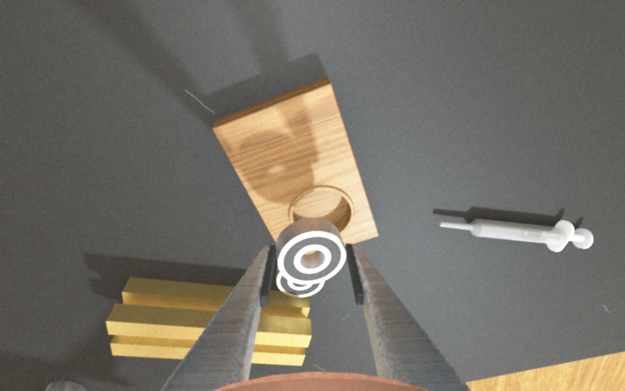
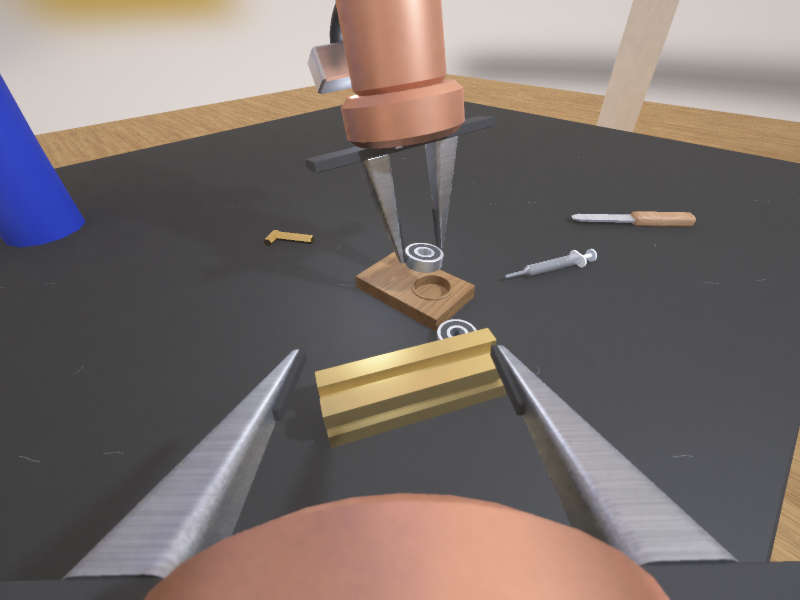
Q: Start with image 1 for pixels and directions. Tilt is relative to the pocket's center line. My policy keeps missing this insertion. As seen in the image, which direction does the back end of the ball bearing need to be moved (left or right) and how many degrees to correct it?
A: Left, 7 degrees

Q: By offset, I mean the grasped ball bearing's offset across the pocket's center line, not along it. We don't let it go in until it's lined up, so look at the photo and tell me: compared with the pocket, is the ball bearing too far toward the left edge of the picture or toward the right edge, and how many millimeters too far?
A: Toward the left edge, 7.6 mm

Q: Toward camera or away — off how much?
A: 3.0 mm toward the camera.

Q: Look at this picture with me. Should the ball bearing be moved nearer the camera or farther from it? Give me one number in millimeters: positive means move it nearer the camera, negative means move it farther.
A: -3.0 mm
